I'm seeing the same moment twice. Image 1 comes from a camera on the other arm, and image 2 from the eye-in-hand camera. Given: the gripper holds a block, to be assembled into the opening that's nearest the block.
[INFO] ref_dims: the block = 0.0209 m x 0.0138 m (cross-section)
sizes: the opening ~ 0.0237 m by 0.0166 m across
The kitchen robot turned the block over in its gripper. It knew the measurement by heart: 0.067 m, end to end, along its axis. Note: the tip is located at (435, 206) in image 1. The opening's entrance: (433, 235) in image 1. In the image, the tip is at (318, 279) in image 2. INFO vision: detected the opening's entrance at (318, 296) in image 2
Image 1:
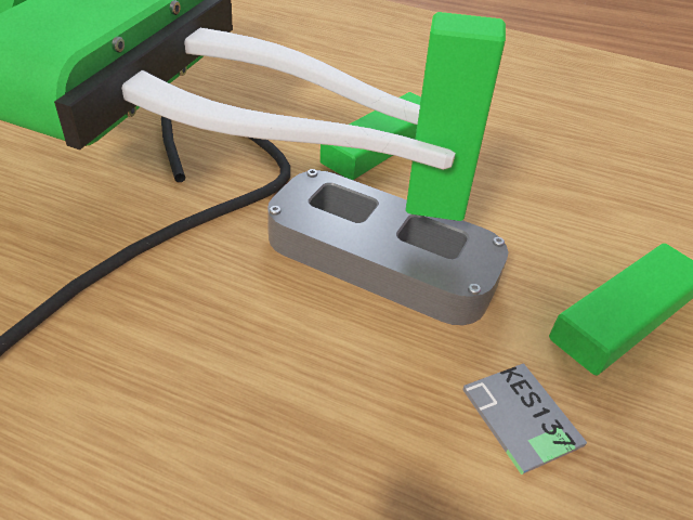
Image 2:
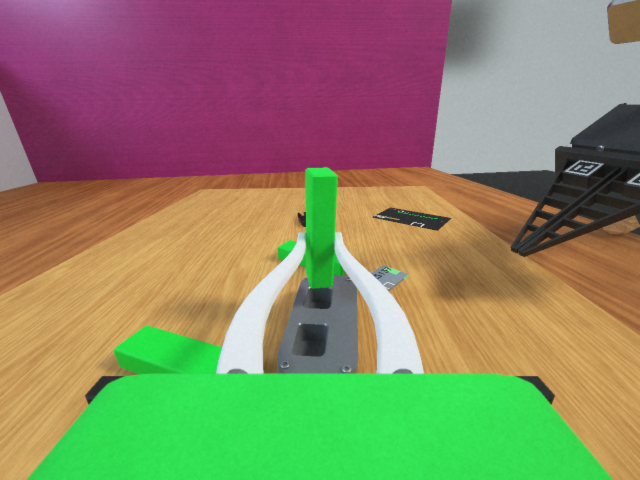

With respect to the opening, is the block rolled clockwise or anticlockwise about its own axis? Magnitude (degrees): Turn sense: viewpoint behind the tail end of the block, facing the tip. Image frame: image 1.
anticlockwise, 17°
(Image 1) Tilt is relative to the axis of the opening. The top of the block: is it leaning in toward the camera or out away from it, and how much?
In toward the camera, 2 degrees
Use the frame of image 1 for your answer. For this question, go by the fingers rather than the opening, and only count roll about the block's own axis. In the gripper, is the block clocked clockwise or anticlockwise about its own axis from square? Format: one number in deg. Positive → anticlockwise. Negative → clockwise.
+11
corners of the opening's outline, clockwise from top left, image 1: (412, 213), (469, 234), (455, 260), (395, 237)
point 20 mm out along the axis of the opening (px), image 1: (442, 193)
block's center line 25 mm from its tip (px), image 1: (446, 148)
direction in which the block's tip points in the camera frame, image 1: [-0.04, 0.71, 0.71]
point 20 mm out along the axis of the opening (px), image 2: (317, 269)
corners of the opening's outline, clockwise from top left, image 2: (308, 286), (332, 287), (330, 308), (303, 307)
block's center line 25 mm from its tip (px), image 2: (319, 243)
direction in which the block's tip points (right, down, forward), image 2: [-0.02, 0.91, 0.41]
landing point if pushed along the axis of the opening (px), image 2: (319, 297)
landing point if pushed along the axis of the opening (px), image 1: (429, 235)
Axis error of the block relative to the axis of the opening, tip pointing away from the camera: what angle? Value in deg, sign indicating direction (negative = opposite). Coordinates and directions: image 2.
+1
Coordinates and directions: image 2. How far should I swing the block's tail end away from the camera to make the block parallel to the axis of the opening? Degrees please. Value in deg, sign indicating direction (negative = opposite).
+1
